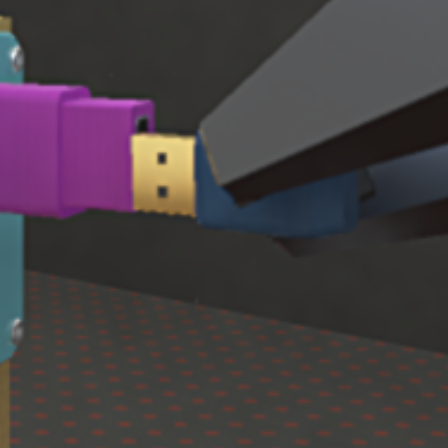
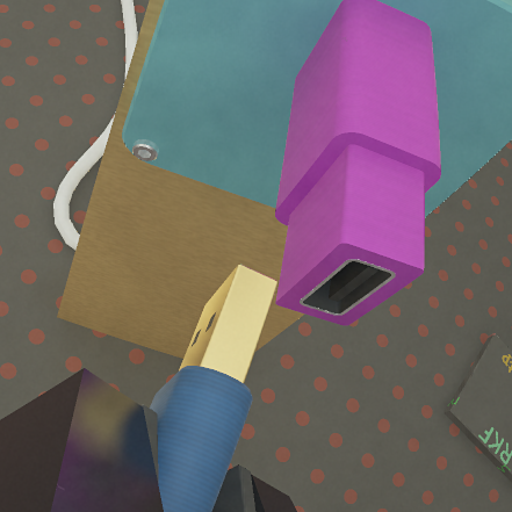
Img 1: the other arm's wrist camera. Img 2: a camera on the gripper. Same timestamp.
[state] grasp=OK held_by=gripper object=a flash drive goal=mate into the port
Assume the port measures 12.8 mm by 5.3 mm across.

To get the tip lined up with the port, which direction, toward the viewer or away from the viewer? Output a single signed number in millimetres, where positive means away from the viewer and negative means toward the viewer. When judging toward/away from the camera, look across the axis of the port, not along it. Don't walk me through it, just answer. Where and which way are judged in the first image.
11.7

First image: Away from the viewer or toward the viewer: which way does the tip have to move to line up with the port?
Away

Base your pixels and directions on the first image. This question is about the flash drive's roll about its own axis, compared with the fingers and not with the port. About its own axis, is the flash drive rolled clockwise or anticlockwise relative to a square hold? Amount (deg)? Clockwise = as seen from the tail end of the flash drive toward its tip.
Anticlockwise, 30°

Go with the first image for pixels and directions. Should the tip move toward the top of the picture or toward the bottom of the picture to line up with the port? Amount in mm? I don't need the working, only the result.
Up, 2.6 mm

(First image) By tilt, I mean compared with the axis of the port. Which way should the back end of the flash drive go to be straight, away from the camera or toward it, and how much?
Away from the camera, 8 degrees.

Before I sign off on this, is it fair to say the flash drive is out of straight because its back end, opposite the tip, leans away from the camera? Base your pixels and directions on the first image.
No

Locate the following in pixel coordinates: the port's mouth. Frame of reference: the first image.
x=142, y=155

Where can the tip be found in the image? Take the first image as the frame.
x=138, y=170

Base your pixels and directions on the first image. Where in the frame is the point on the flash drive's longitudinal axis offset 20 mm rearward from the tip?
x=248, y=180

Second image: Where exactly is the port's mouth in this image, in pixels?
x=344, y=289

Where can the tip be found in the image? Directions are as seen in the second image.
x=239, y=293

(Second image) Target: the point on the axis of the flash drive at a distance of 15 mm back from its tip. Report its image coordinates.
x=191, y=419

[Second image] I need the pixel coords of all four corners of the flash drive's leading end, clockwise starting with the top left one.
x=239, y=261, x=279, y=280, x=239, y=320, x=205, y=304

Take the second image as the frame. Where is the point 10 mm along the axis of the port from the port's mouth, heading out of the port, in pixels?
x=334, y=371

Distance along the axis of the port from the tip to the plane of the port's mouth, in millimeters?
4.0 mm

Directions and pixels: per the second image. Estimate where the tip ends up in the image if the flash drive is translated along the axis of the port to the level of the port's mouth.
x=246, y=261

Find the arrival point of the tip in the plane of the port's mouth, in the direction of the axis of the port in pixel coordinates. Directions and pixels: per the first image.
x=116, y=169
